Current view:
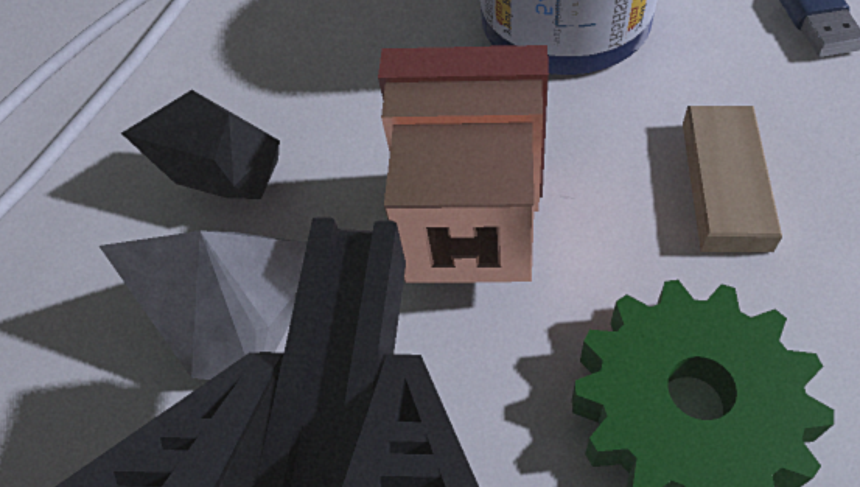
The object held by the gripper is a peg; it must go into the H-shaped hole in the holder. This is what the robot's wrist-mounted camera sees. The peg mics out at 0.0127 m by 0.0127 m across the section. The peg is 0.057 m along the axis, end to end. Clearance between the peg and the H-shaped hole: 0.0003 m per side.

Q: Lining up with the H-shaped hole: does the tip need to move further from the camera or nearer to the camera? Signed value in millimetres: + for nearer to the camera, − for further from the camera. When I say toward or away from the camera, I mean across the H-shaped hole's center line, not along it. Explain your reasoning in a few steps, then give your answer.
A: Tip at (362, 237), H-shaped hole at (463, 248)
Gap along the axis ≈ 12.9 mm
Pushed straight in, it lands at (370, 173)
Its miss has a component of 66.2 px nearer to the camera
Scale that way ≈ 3.25 px/mm
Offset = 66.2 / 3.25 = 20.4 mm
Answer: -20.4

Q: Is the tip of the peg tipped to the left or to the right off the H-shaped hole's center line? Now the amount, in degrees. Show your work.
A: Tip at (362, 237)
30 mm back along its center line: (330, 424)
If it were straight, that would be at (338, 420)
The difference has a component of 9.1 px to the left
At about 7.43 px/mm, that's 9.1 / 7.43 = 1.2 mm
Its rear end leans asin(1.2 / 30) = 2° that way, so its tip points to the right
Answer: right, 2 degrees

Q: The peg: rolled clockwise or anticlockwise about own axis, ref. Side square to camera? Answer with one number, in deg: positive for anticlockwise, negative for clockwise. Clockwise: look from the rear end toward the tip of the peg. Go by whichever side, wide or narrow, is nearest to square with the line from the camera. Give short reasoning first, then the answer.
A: Across its tip, its midline runs from (328, 235) to (396, 238)
Square to the camera, that would run from (327, 230) to (396, 243)
So it's rolled about 14° anticlockwise
Answer: 14

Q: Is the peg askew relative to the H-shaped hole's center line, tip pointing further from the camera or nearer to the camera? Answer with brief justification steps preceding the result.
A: If it were straight, the peg would be seen about 57° from end-on
It's seen about 61° from end-on
Its rear end leans 61 - 57 = 4° further from the camera, so its tip points nearer to the camera
Answer: nearer

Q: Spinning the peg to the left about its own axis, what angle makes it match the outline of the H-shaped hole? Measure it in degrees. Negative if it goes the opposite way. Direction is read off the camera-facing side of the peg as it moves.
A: 2
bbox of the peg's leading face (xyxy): [322, 217, 400, 255]
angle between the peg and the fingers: 36 degrees
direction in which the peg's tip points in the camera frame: [0.07, -0.89, 0.46]
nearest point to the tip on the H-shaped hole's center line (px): (461, 306)
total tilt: 5 degrees
